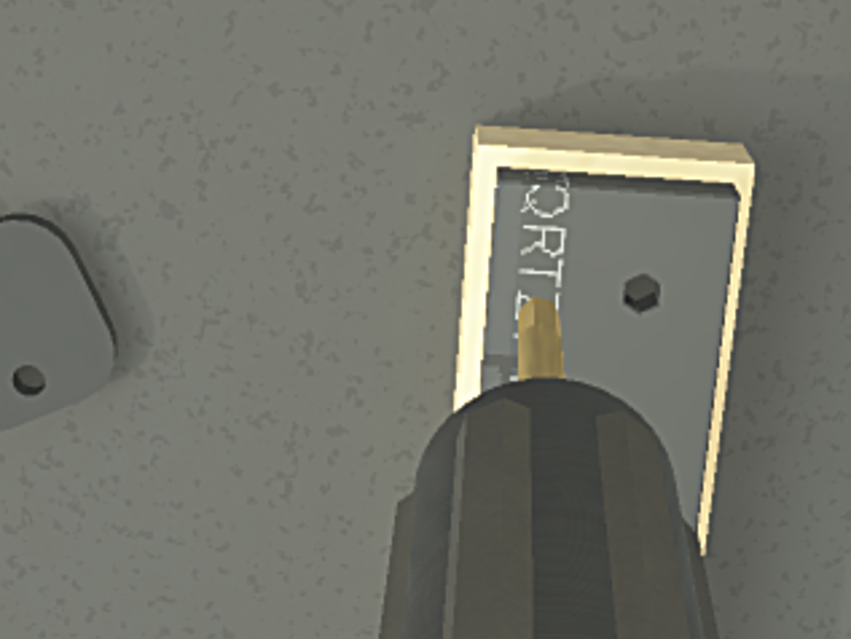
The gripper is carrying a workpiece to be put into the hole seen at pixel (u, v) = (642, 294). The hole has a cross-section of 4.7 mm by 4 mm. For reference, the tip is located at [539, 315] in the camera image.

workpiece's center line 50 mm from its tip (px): [544, 498]
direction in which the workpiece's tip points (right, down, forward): [0.00, -0.44, 0.90]
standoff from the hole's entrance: 31.5 mm
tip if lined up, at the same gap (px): [674, 382]
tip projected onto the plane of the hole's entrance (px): [522, 233]
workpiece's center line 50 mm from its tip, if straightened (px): [575, 501]

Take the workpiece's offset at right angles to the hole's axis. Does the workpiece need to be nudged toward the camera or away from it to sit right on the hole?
Away from it

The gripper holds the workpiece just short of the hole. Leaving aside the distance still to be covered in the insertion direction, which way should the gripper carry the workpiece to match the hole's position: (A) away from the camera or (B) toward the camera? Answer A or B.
A

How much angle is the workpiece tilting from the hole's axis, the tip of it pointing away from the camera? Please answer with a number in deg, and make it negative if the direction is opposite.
1

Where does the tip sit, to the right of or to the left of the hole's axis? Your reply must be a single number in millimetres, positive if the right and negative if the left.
-11.3

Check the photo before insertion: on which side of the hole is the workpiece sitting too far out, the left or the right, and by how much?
The left, 11.3 mm

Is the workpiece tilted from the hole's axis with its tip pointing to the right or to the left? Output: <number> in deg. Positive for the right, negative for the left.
3

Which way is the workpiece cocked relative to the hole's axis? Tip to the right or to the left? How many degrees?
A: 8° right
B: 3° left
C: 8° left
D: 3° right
D

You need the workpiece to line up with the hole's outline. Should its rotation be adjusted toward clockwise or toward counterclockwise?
It should be adjusted toward clockwise.

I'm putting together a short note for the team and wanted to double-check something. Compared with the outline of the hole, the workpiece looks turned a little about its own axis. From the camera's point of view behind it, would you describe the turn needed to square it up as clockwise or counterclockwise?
Clockwise
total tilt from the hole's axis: 3°
